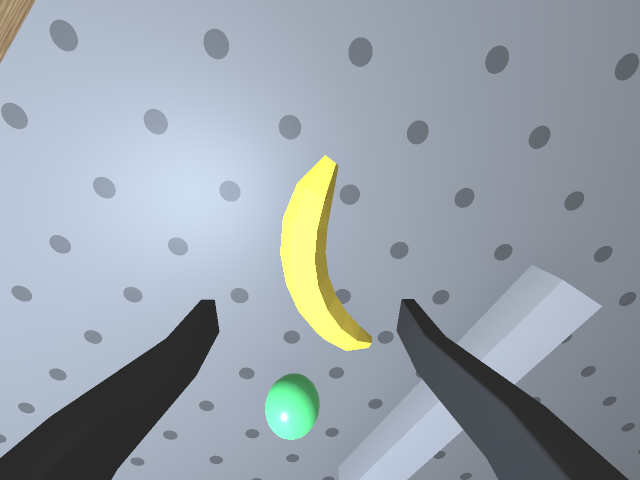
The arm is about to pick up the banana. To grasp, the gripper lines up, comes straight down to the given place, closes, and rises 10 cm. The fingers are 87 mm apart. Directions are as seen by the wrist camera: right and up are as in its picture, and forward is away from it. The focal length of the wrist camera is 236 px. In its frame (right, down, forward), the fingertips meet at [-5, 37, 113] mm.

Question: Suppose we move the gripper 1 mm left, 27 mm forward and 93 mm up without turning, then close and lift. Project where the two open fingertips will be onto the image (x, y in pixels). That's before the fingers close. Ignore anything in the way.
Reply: [236, 143] and [382, 147]

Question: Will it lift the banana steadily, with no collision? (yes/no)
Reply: no
